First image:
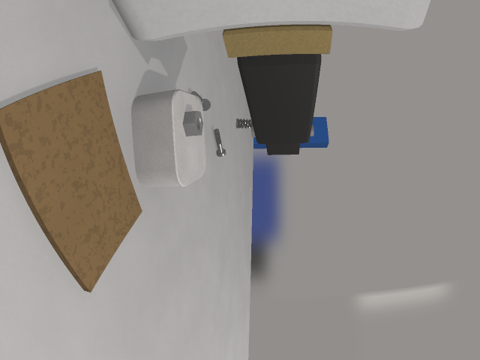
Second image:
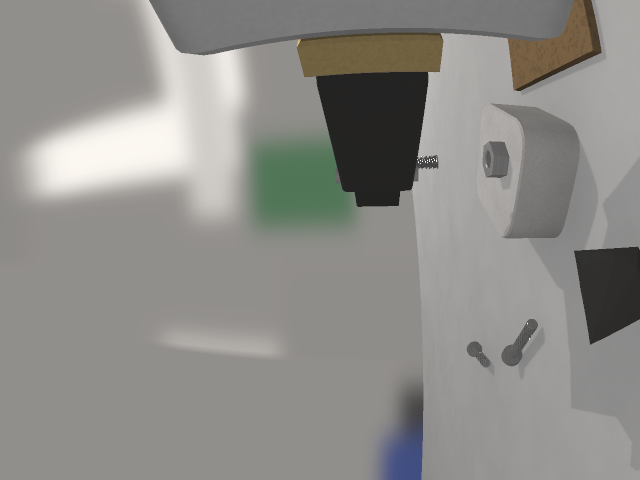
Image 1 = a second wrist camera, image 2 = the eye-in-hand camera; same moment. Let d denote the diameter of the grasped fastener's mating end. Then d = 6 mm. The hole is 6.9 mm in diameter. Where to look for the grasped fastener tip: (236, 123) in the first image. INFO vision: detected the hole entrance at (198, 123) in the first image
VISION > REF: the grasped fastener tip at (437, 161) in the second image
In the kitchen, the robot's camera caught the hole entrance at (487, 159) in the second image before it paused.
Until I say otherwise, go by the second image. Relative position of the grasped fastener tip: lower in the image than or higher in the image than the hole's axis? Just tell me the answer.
lower
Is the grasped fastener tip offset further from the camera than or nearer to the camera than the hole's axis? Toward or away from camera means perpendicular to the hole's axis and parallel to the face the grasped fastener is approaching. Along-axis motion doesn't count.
further
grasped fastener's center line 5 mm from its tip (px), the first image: (245, 123)
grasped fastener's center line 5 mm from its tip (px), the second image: (425, 162)
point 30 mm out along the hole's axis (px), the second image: (417, 158)
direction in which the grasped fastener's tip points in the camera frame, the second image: [0.96, -0.06, -0.26]
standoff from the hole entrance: 21.2 mm
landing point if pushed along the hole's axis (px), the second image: (486, 162)
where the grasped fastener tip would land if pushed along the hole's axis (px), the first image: (200, 125)
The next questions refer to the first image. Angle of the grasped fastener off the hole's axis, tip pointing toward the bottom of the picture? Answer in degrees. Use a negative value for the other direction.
-4
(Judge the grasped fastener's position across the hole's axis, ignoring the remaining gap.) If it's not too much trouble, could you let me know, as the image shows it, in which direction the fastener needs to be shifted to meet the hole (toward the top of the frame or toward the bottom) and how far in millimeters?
Toward the top of the frame, 1.5 mm
